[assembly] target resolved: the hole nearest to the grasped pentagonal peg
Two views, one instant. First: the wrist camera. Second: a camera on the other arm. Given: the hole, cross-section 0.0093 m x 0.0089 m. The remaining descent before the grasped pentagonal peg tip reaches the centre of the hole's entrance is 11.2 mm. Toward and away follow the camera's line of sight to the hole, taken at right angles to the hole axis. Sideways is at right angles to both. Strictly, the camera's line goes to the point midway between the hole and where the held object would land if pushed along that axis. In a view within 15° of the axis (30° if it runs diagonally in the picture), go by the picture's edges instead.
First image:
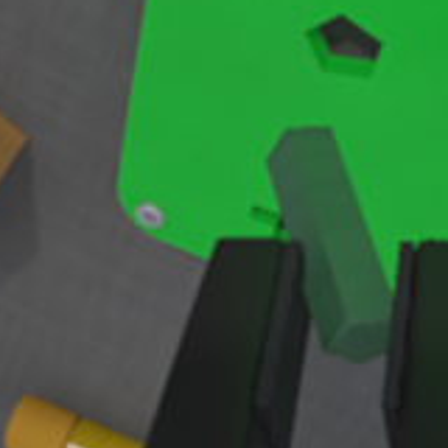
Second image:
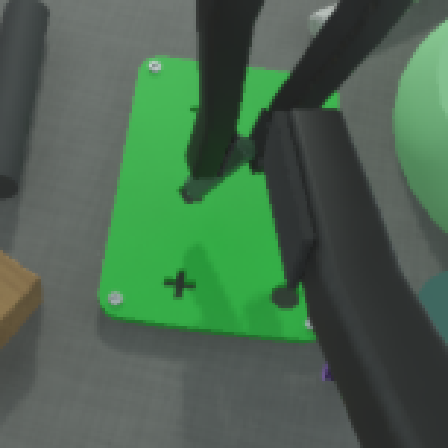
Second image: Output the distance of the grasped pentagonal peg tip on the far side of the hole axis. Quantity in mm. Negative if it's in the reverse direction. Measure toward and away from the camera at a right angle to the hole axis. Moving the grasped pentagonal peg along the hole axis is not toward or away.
-5.5

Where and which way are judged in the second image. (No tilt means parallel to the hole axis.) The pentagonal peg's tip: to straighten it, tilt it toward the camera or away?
Away, by 9°.

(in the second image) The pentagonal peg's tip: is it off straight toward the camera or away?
Toward, by 9°.

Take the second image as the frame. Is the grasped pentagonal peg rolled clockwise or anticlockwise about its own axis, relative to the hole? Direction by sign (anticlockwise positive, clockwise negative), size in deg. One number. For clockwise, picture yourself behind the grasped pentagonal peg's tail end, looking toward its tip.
21

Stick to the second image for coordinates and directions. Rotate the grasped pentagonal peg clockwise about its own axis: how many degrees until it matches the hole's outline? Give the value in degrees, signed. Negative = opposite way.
21

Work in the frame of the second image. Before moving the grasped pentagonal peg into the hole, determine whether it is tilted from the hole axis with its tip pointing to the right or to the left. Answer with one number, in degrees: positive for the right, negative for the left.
-30

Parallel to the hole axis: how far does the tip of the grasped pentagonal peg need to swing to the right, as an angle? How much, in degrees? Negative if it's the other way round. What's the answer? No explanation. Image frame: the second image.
30
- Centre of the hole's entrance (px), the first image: (344, 48)
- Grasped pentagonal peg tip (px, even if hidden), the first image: (302, 147)
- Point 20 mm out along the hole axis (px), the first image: (286, 170)
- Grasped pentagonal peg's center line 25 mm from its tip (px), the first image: (362, 326)
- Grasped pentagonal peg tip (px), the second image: (193, 188)
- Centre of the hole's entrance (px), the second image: (192, 192)
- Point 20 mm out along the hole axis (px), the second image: (197, 158)
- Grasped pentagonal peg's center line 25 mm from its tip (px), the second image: (243, 148)
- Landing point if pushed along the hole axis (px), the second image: (190, 206)
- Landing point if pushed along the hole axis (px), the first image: (333, 81)

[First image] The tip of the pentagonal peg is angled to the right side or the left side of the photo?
It is angled to the left side.
